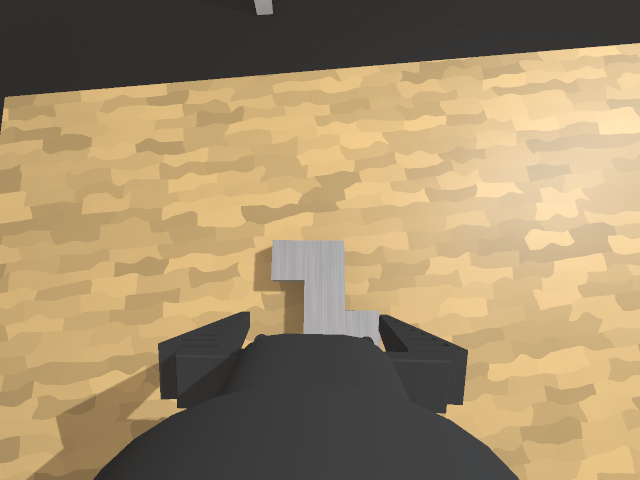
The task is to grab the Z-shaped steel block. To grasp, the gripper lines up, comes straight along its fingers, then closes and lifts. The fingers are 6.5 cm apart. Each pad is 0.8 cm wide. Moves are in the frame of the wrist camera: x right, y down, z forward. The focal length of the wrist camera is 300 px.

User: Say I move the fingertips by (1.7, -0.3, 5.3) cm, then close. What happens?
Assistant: It's held firmly, and lifts cleanly.

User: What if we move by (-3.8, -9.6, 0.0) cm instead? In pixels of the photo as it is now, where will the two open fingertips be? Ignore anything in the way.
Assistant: (173, 128) and (302, 131)

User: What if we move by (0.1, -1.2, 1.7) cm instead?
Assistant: (259, 290) and (375, 292)
